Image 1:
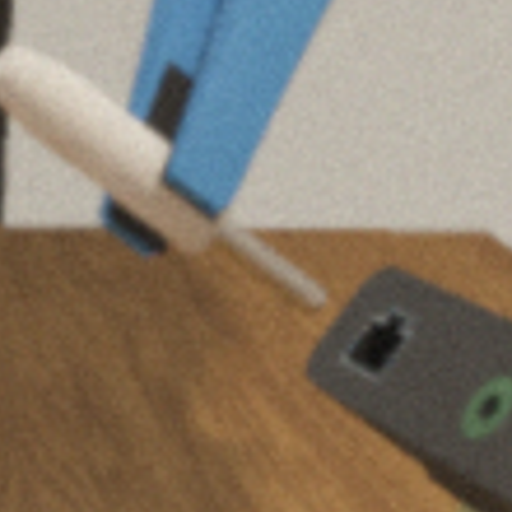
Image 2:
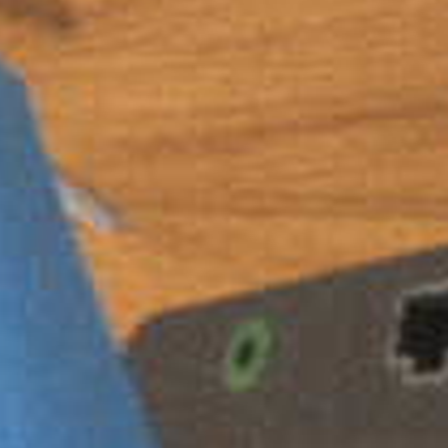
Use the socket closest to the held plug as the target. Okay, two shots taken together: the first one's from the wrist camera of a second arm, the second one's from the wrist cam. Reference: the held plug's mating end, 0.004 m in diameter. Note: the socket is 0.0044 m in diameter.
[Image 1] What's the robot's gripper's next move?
Swing the held plug's rear end 2 degrees to the near side, pivoting on its leading end. Shift the held plug 3.4 mm toward the top of the picture and 6.4 mm to the near side. Then push it straight in.
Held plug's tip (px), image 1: (318, 305)
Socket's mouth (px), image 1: (489, 407)
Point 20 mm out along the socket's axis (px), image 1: (382, 322)
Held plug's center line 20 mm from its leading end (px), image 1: (198, 214)
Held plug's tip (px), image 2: (118, 224)
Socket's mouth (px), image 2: (245, 353)
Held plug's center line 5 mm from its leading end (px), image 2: (86, 202)
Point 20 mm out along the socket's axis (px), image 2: (119, 275)
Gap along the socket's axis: 25.3 mm
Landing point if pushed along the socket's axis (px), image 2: (281, 326)
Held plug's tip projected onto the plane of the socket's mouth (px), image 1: (453, 412)
